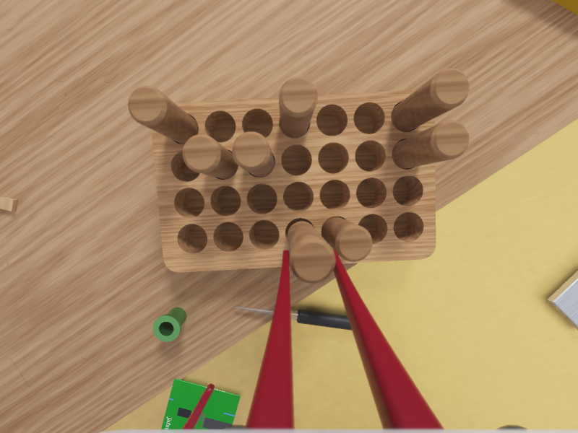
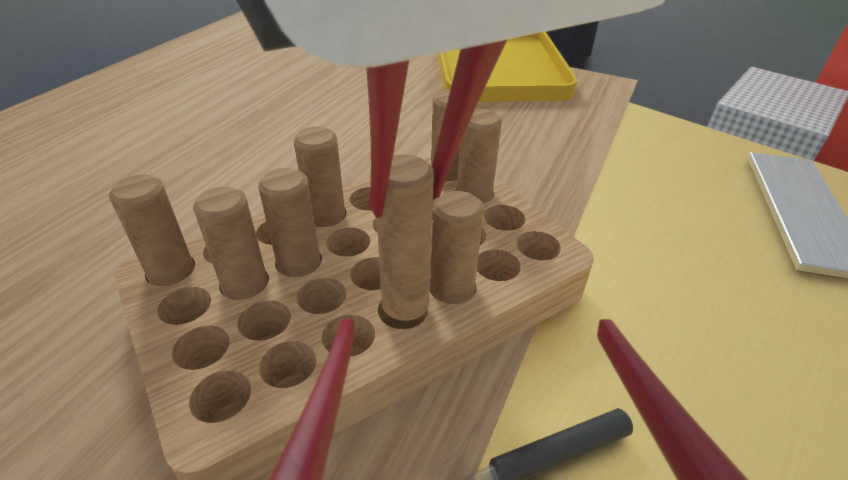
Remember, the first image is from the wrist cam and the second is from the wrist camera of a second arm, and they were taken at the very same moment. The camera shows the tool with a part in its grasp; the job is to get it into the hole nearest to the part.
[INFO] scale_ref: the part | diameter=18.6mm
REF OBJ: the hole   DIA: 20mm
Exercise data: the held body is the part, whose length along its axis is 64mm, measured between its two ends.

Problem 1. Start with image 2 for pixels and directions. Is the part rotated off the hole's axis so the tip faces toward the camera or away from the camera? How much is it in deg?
0°
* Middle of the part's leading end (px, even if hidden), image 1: [301, 235]
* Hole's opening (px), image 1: [300, 233]
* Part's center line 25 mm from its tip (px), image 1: [304, 242]
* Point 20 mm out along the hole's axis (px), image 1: [302, 238]
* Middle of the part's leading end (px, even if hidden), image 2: [405, 304]
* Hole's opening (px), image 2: [403, 309]
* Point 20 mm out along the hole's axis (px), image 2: [402, 273]
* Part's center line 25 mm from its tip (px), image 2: [405, 258]
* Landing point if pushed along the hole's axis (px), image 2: [405, 310]
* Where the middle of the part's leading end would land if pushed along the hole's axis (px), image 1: [301, 234]
